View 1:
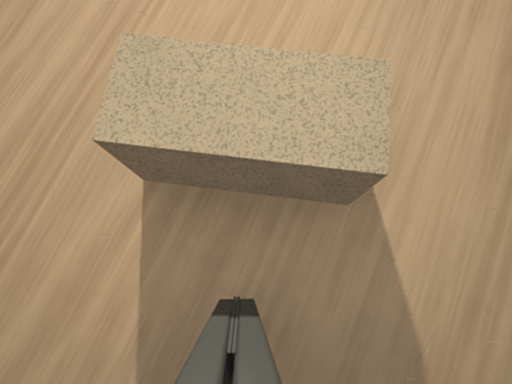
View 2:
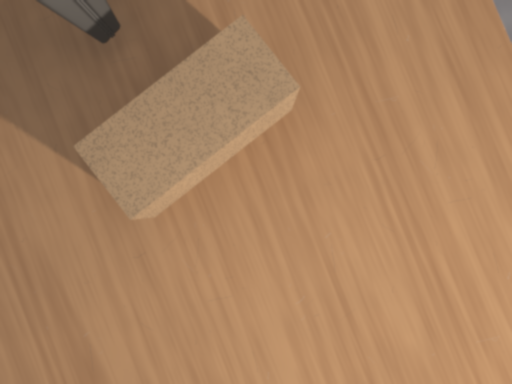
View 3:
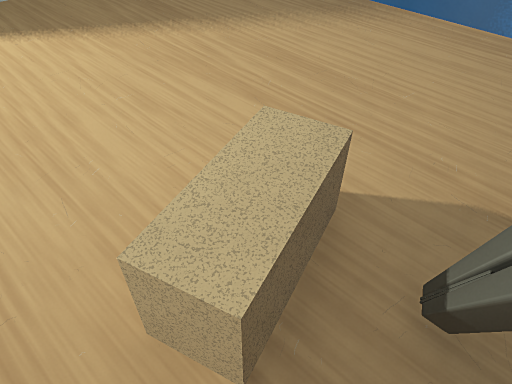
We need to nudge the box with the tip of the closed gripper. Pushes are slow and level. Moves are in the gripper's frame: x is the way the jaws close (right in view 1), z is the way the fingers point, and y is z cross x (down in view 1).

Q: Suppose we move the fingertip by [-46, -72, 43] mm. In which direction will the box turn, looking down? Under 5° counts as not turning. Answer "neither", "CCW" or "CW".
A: CW

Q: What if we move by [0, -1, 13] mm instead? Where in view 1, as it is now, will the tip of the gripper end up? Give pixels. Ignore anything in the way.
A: [239, 290]

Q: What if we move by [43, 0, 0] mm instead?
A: [341, 309]

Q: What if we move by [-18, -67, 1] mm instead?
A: [181, 151]
